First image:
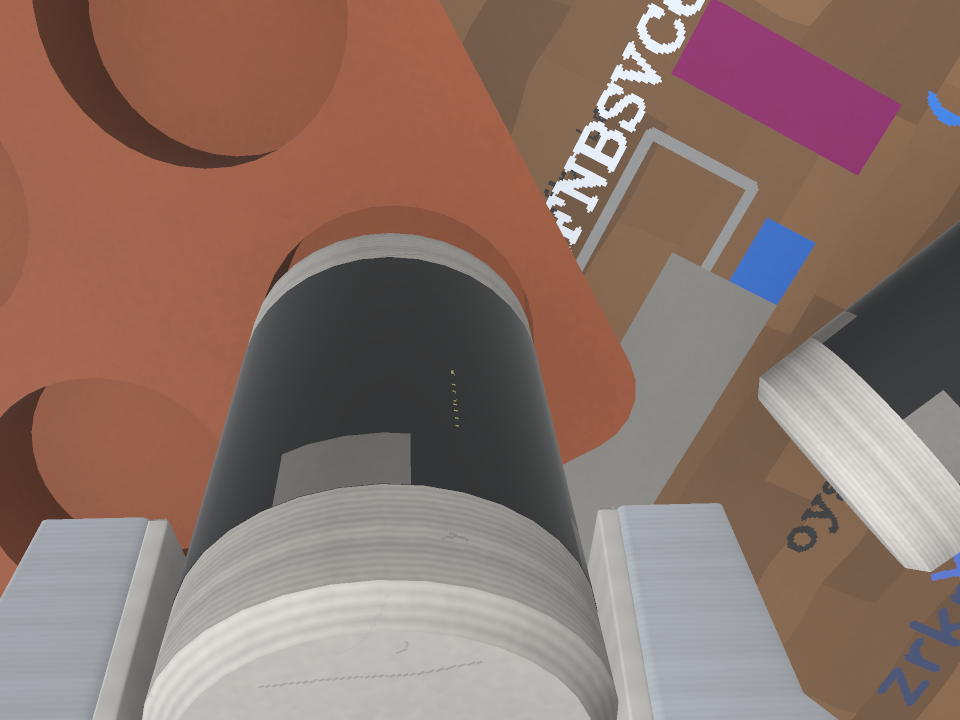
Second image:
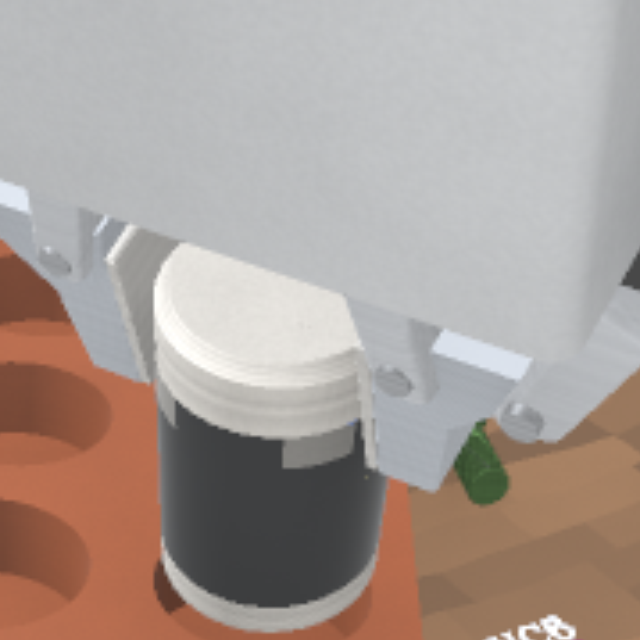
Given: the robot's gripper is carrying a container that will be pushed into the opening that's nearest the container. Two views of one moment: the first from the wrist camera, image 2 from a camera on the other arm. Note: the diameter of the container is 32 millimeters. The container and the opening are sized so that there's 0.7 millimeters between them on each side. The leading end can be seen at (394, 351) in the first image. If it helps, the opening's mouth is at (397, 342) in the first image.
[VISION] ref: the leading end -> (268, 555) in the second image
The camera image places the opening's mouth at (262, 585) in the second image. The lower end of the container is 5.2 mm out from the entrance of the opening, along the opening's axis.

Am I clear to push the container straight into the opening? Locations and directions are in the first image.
No. Swing the container's tail end 6° to the left and 13° nearer to the camera, pivoting on its leading end. Move the container 1 mm further from the camera. Then guide it straight in.
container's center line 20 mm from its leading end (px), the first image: (392, 463)
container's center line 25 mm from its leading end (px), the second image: (274, 435)
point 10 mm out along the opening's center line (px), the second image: (270, 531)
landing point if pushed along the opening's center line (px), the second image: (264, 583)
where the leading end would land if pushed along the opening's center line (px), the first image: (397, 338)
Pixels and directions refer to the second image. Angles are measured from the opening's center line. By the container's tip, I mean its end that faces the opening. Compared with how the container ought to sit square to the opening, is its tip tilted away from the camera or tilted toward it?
Away from the camera
